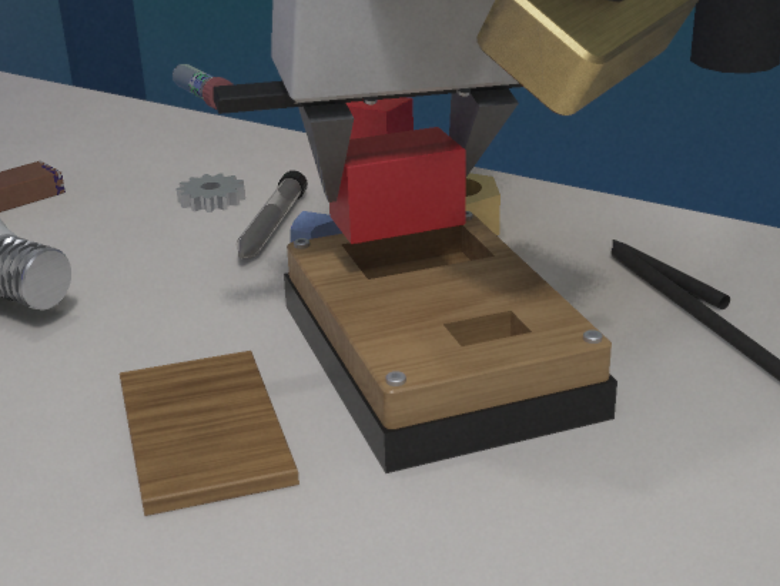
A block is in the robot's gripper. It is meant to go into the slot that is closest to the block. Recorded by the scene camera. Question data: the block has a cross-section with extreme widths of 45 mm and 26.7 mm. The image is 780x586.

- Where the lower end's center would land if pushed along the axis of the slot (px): [397, 259]
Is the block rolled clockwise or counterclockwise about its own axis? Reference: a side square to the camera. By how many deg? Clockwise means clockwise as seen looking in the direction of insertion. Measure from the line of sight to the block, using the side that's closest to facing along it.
19° counterclockwise
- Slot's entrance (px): [416, 250]
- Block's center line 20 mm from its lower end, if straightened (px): [395, 171]
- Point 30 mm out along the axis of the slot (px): [415, 178]
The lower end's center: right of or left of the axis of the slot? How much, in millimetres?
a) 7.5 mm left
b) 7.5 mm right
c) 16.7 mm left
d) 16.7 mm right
a
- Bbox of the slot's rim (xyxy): [340, 223, 495, 279]
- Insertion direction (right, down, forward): [0.02, 0.87, 0.49]
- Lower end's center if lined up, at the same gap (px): [416, 212]
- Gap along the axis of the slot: 16.3 mm
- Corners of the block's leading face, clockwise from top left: [331, 217], [438, 199], [463, 224], [351, 244]
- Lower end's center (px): [396, 221]
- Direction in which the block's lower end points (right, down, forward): [0.02, 0.87, 0.50]
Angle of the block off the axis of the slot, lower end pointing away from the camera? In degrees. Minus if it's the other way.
0
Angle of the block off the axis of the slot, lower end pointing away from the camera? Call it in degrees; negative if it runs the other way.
0
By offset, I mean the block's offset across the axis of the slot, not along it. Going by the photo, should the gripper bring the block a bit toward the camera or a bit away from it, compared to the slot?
A bit away from the camera, 8.3 mm.
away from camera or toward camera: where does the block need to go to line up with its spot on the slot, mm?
away from camera, 8.3 mm
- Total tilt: 0°
